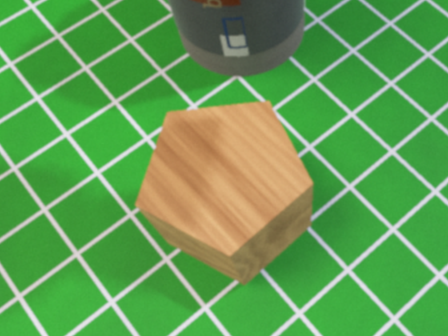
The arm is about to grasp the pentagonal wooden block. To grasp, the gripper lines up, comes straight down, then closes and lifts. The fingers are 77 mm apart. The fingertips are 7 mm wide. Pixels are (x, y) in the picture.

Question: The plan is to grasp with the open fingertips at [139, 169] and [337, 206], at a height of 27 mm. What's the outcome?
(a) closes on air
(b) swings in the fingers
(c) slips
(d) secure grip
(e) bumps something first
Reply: d
